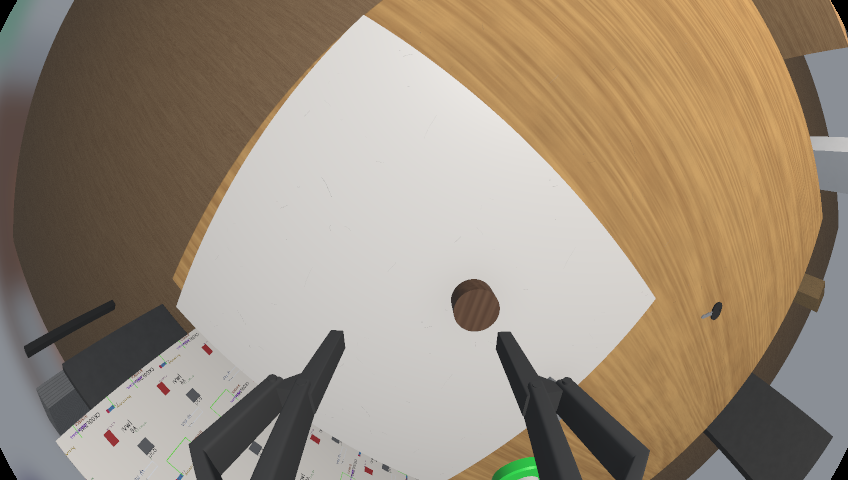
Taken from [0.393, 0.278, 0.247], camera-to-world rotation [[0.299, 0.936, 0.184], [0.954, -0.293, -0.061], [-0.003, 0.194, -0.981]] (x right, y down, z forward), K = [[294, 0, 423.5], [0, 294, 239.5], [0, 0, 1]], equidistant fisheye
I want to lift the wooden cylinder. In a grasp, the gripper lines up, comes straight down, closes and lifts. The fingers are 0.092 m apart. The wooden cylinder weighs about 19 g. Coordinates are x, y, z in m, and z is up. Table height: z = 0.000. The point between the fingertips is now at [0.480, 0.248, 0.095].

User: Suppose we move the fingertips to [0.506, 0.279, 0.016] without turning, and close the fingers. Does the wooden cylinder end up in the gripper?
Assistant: Yes

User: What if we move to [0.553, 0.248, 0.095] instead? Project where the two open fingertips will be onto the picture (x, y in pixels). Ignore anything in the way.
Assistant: [386, 421] and [514, 417]

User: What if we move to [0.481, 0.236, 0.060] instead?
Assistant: [341, 319] and [469, 321]

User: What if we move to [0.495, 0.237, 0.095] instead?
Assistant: [337, 362] and [483, 364]

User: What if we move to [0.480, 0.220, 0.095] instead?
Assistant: [305, 347] and [451, 354]
